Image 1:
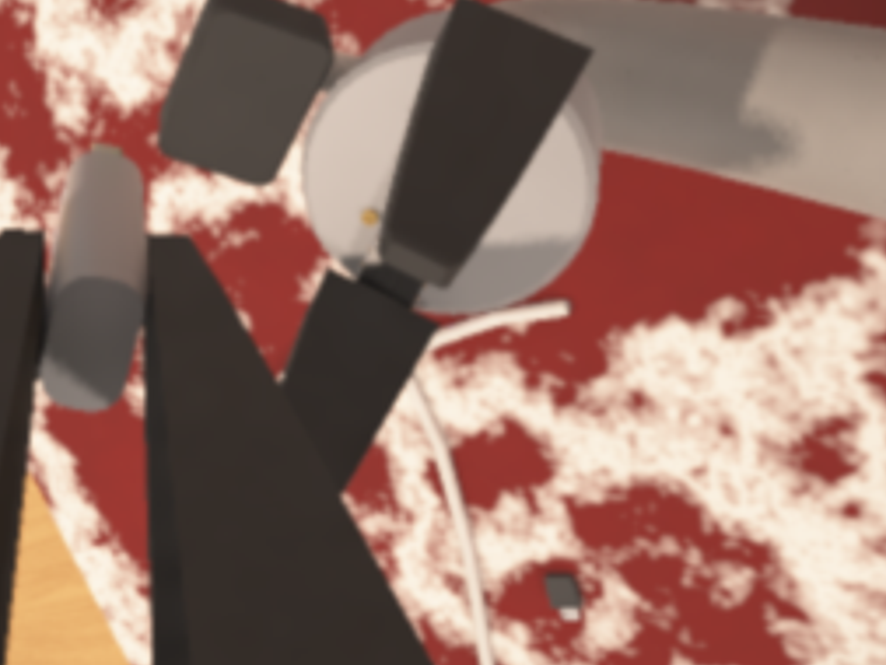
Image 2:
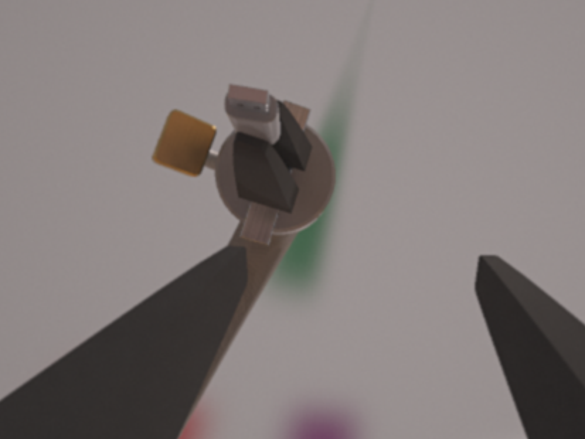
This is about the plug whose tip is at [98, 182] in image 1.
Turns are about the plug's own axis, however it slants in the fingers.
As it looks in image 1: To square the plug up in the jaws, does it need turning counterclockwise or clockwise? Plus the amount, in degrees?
counterclockwise, 10°
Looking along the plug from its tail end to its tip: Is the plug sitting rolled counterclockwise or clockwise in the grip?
clockwise
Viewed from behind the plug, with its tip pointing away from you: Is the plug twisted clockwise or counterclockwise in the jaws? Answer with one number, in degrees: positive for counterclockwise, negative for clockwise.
-10
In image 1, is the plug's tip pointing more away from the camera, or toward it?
away
